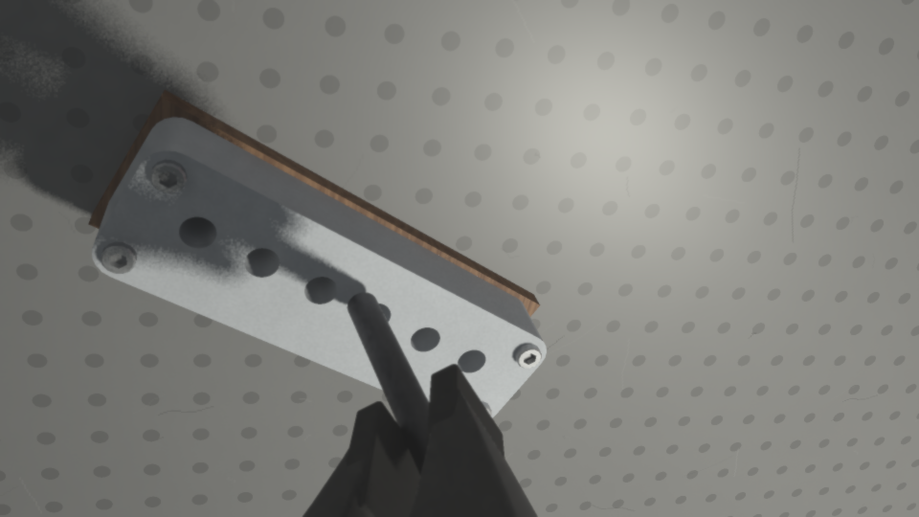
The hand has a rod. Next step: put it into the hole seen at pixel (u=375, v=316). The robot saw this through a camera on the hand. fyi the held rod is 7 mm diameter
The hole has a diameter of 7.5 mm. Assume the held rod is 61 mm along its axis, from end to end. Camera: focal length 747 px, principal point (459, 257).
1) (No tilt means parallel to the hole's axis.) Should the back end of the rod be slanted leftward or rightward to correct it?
It should be slanted leftward.
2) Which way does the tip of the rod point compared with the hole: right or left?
Left
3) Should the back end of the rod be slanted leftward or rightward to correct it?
It should be slanted leftward.
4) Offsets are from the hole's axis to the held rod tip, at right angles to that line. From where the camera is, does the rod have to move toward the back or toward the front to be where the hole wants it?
back
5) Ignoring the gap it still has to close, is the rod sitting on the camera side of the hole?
Yes
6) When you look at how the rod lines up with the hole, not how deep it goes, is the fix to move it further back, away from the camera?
Yes
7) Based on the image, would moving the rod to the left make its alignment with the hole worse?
Yes
